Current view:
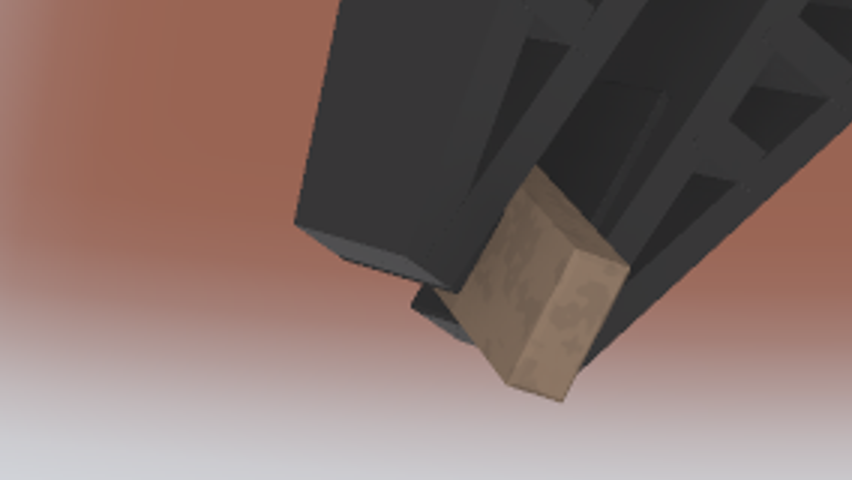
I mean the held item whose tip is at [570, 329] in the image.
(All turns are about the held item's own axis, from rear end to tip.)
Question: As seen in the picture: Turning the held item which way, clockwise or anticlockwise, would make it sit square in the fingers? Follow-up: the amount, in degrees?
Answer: 16° clockwise
